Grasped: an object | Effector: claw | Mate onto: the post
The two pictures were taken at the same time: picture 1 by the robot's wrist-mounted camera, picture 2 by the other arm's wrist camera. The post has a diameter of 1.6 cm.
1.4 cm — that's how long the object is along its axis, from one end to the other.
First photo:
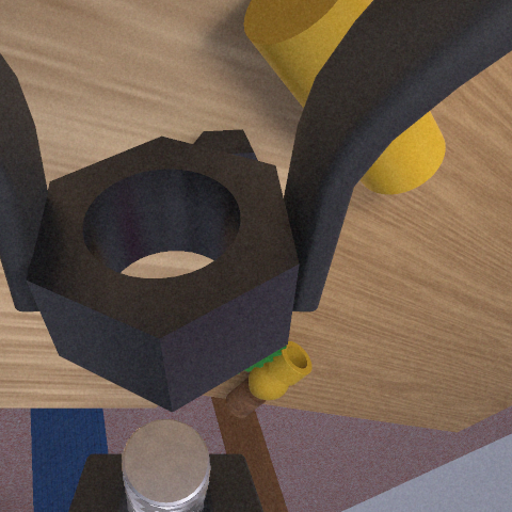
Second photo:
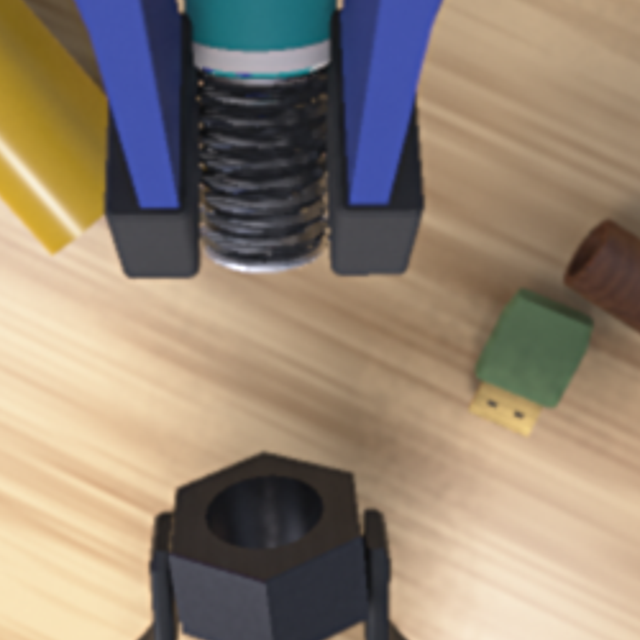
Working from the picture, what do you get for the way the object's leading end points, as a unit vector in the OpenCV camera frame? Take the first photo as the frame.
[0.09, 0.69, 0.72]

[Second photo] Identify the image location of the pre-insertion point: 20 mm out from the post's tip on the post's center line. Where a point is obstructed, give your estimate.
x=267, y=386

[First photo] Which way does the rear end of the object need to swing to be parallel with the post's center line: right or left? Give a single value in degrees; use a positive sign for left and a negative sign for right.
-5

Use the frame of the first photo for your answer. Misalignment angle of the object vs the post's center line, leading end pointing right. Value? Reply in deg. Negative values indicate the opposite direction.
5

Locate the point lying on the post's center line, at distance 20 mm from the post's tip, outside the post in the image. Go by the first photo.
x=166, y=402

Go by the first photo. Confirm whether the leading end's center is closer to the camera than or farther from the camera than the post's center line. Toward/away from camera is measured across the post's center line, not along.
Farther

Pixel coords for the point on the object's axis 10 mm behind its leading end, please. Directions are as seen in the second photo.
x=271, y=569

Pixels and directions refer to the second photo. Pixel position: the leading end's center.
x=264, y=510

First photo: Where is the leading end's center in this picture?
x=171, y=299

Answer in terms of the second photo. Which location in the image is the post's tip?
x=264, y=246

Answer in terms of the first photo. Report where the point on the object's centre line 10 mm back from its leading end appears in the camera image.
x=164, y=242

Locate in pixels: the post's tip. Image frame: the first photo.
x=166, y=459

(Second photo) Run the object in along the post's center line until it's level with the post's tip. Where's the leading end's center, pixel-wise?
x=259, y=238

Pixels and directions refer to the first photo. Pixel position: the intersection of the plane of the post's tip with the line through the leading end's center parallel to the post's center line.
x=169, y=446

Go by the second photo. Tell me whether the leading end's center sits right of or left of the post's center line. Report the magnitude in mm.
Left, 0.7 mm
